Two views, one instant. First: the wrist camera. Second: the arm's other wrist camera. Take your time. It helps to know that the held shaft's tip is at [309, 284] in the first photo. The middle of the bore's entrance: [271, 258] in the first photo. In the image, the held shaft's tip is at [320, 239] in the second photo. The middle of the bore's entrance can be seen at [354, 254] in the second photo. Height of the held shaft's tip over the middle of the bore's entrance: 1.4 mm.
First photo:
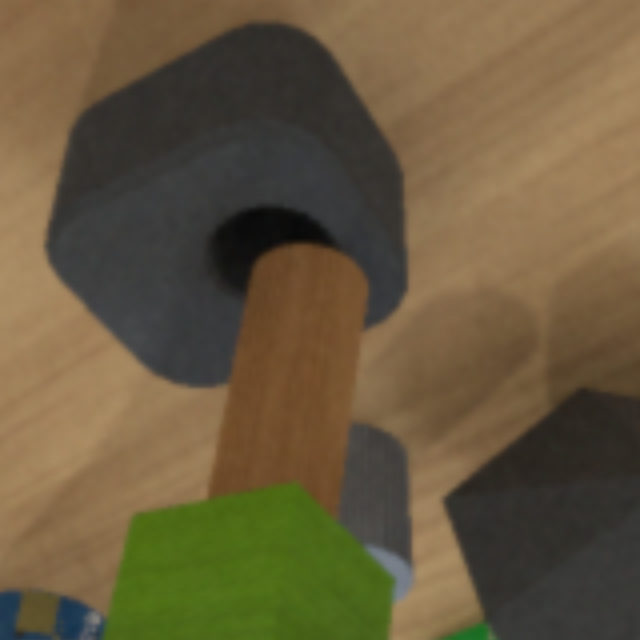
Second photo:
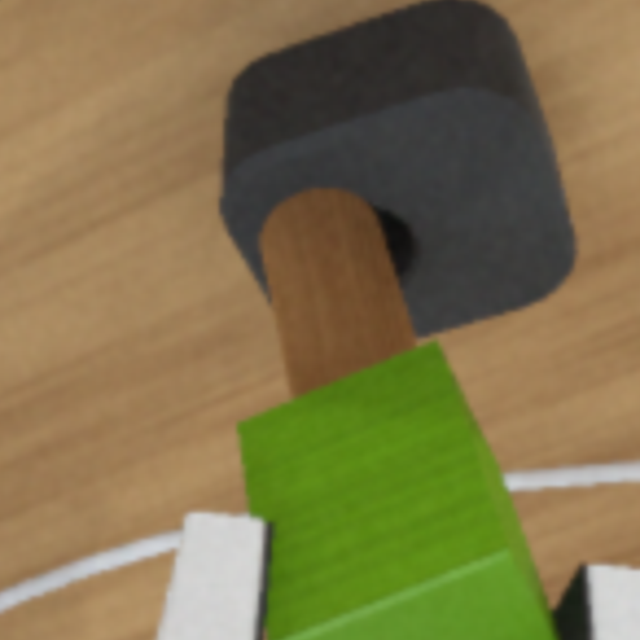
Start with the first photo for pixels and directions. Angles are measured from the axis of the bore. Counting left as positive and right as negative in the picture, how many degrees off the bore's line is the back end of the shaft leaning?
6°

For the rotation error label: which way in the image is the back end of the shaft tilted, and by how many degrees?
Left, 6°

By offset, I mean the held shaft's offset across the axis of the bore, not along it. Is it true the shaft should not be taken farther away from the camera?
Yes

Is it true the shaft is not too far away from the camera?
No

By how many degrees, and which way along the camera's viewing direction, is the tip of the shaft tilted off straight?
7° toward the camera

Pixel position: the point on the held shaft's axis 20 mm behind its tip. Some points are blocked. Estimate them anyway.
[287, 412]

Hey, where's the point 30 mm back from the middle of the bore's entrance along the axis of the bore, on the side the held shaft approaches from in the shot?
[261, 438]

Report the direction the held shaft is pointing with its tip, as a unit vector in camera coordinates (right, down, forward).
[0.16, -0.83, 0.54]

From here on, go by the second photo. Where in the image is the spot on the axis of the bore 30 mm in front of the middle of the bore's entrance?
[364, 431]

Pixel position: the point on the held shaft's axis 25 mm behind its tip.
[353, 366]

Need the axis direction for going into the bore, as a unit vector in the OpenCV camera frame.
[-0.07, -0.69, 0.72]

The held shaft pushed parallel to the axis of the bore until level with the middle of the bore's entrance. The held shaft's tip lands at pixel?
[320, 232]

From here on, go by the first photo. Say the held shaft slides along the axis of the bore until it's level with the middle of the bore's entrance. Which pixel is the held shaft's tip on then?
[309, 277]

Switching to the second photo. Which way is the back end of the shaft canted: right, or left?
It's canted right.

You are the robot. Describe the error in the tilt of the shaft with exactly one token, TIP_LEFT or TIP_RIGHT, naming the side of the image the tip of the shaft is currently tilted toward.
TIP_LEFT
